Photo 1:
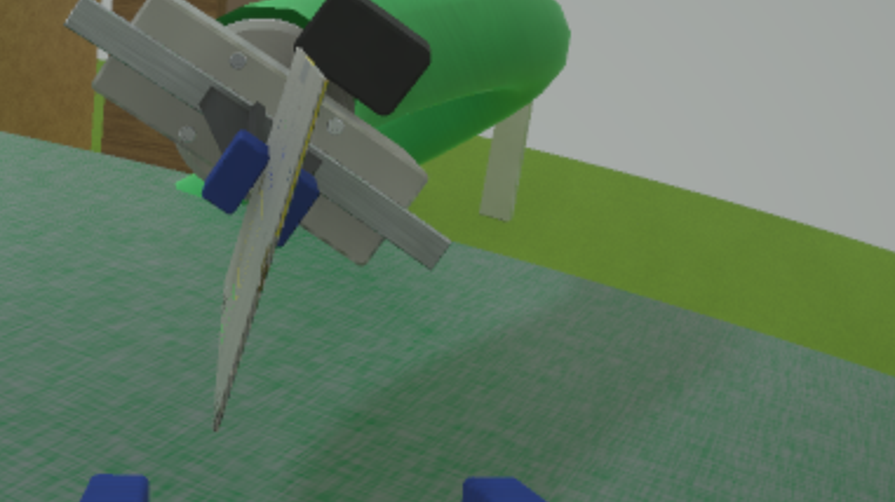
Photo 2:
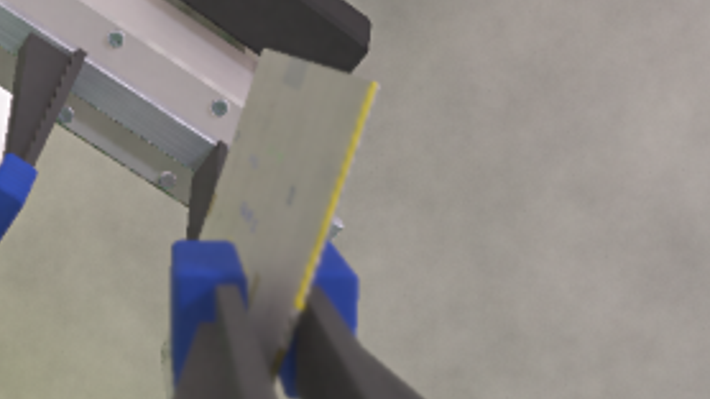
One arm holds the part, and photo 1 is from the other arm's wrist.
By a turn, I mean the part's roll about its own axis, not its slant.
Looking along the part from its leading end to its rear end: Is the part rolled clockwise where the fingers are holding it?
No
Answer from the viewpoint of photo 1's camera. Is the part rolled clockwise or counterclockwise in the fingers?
Counterclockwise
